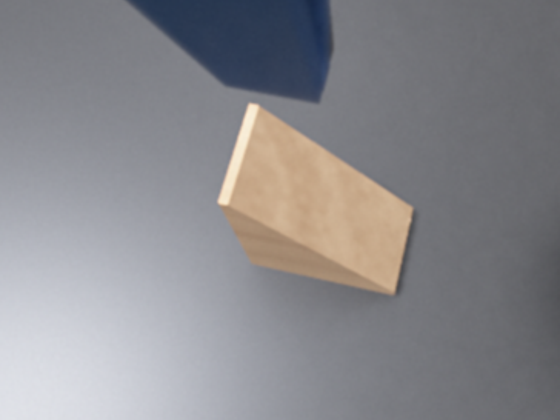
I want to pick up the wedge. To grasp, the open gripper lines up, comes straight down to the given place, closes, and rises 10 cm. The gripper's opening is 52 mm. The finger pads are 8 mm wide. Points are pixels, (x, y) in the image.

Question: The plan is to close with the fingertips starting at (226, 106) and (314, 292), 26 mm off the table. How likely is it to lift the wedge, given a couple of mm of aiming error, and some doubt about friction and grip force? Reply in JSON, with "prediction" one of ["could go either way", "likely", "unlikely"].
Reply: {"prediction": "could go either way"}
